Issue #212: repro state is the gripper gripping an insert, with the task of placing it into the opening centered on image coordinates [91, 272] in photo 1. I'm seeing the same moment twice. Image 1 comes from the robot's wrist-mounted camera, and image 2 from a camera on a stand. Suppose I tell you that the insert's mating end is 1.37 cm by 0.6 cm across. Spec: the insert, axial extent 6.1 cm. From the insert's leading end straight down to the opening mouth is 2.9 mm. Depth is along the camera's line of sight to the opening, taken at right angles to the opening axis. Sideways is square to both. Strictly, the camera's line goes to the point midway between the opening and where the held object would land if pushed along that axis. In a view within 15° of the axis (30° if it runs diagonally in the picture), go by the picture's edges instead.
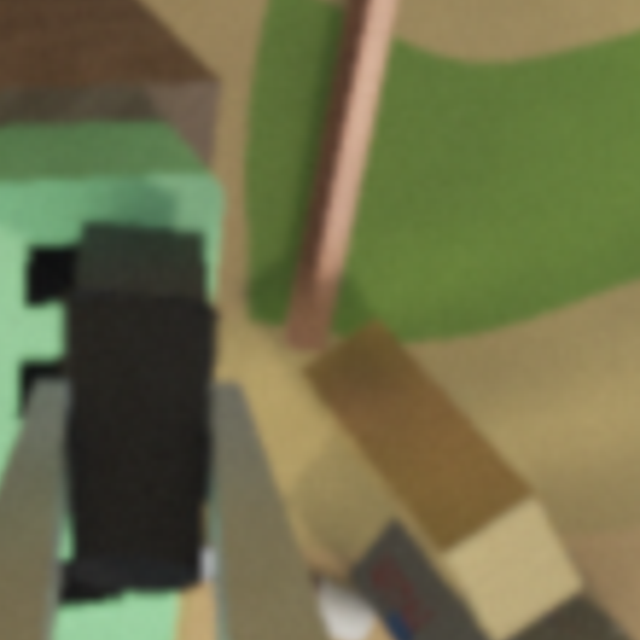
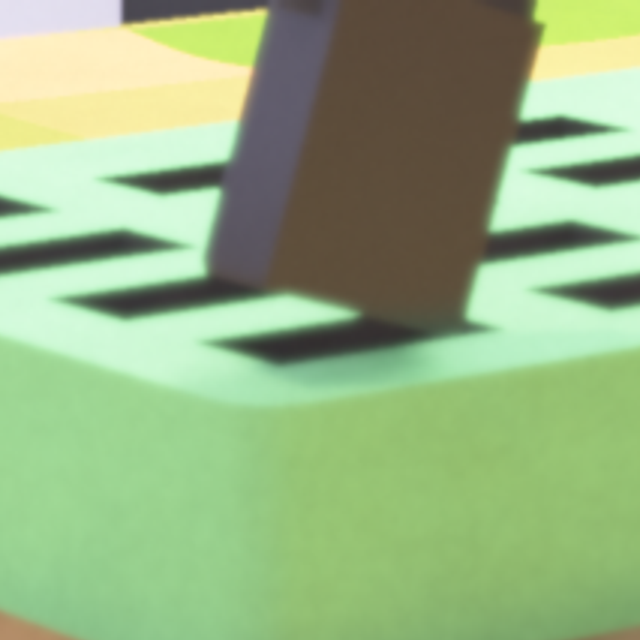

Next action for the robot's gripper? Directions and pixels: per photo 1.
Swing the insert's tail end 15 degrees right and 11 degrees away from the camera, pivoting on its leading end. Shift the insert 6 mm left and 1 mm away from the camera. Then push it straight in.
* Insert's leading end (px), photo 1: (140, 248)
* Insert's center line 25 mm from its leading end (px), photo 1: (139, 356)
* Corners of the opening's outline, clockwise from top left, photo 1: (25, 245), (160, 237), (154, 298), (21, 308)
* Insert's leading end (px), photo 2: (330, 305)
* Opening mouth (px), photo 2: (350, 335)
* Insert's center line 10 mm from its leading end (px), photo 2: (379, 123)
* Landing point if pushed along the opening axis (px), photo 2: (330, 359)
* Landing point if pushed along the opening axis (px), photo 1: (132, 237)
